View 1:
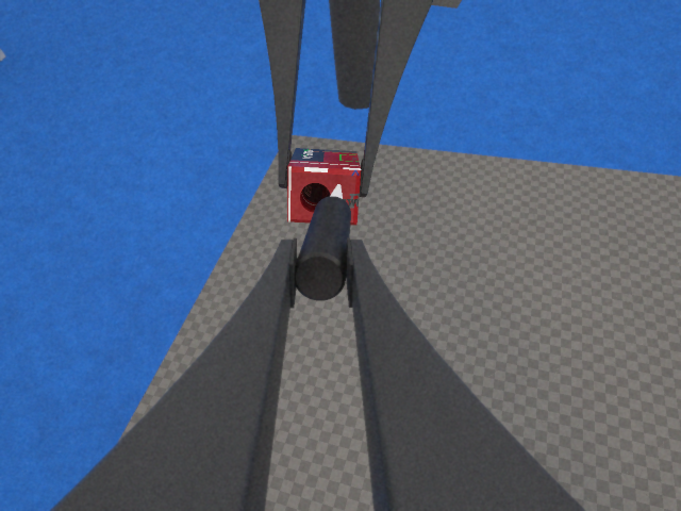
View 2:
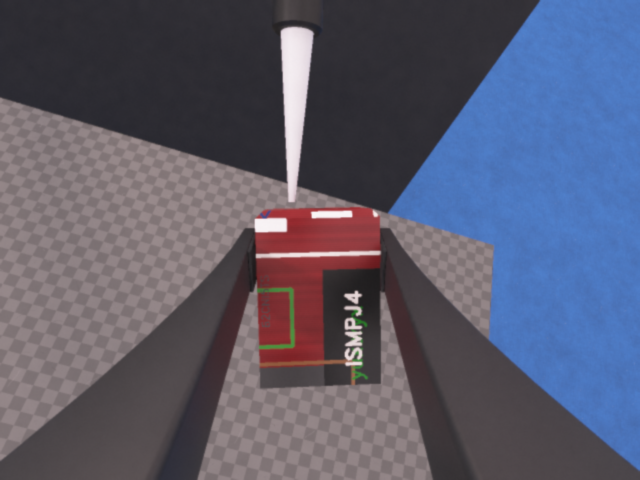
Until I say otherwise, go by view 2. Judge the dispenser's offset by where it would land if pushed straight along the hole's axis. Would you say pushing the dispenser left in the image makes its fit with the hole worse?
Yes
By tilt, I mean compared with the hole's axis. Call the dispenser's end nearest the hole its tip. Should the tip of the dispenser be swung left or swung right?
It should be swung right.
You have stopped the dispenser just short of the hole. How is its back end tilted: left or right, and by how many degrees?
Right, 3°
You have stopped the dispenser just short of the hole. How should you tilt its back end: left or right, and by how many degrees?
Left, 3°
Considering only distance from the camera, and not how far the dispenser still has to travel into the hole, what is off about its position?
It is too close to the camera
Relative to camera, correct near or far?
Far
